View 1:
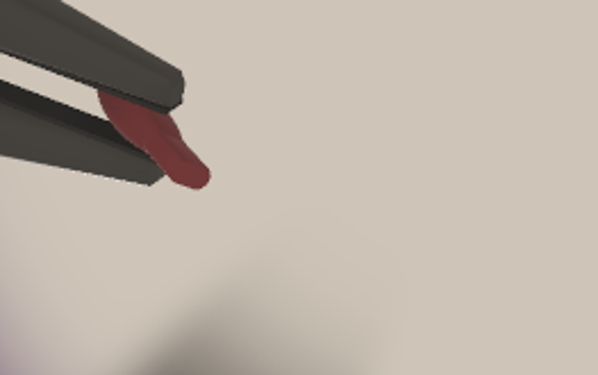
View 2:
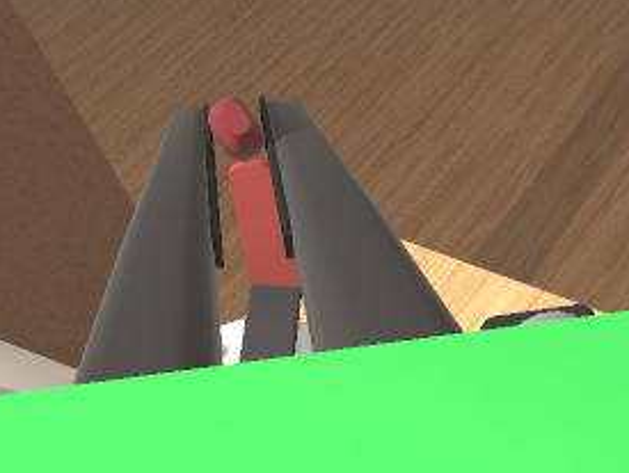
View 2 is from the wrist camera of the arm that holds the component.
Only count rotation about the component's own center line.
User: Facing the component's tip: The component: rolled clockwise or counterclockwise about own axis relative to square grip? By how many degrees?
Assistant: 25° clockwise
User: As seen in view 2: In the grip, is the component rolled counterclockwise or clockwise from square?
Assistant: counterclockwise
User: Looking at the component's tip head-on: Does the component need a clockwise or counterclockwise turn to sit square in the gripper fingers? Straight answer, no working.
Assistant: counterclockwise
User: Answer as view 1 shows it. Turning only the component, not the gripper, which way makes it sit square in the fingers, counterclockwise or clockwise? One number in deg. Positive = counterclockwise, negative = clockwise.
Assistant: 25
